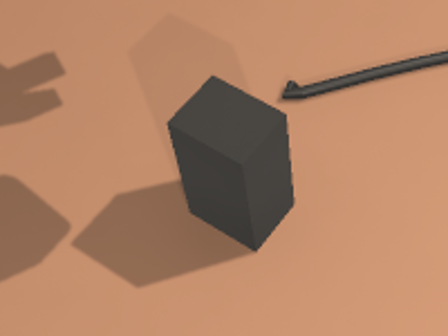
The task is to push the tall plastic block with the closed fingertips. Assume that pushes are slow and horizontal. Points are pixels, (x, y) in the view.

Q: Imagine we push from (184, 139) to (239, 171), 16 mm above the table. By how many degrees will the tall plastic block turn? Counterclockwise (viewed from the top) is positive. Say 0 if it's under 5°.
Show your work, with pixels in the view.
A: In the view, it goes mostly right.
The center of mass is at (235, 166). Projected to the push's height, it's at (239, 189).
The push's line passes above the center of mass.
Pushing right, above the center of mass, turns it clockwise.
Answer: -23
